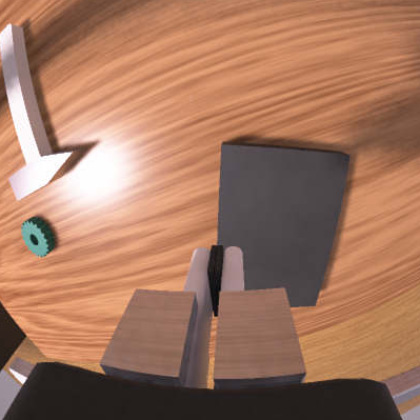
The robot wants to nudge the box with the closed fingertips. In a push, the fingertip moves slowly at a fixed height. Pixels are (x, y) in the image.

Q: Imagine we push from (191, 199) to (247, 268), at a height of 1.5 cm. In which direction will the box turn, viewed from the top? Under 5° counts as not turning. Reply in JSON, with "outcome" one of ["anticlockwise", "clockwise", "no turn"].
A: {"outcome": "anticlockwise"}
